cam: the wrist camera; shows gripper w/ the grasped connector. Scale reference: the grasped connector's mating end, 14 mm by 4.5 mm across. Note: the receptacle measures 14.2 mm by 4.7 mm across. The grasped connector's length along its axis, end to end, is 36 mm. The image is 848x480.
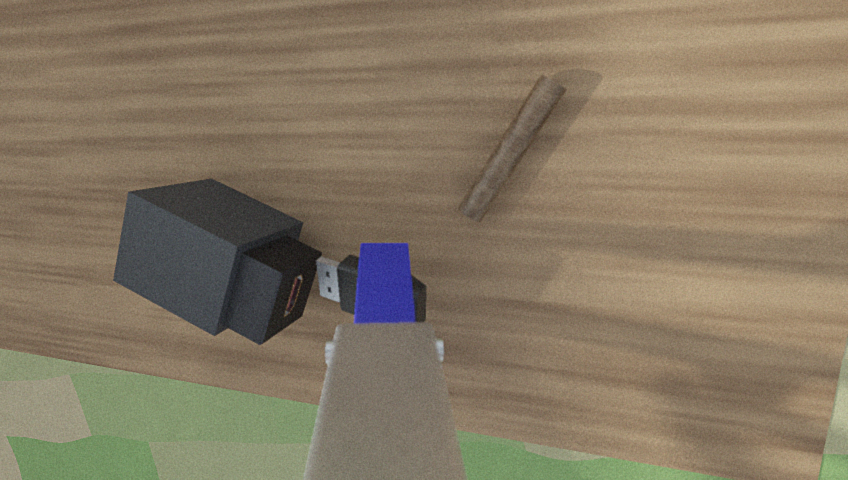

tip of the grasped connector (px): (321, 274)
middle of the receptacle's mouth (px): (293, 294)
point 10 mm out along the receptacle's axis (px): (320, 308)
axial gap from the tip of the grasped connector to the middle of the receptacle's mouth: 6 mm
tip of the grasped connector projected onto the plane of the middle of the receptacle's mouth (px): (307, 267)
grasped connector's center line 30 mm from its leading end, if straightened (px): (403, 315)

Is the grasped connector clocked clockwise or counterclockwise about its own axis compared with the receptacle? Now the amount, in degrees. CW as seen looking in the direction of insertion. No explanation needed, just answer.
counterclockwise, 19°

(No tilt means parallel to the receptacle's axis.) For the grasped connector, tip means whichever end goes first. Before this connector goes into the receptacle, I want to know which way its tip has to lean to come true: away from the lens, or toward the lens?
Toward the lens

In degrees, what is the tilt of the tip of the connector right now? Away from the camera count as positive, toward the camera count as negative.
+12°

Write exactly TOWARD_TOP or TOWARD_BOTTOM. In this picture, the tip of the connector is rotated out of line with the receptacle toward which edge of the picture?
TOWARD_BOTTOM

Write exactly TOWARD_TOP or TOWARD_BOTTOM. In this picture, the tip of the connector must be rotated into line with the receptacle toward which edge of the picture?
TOWARD_TOP
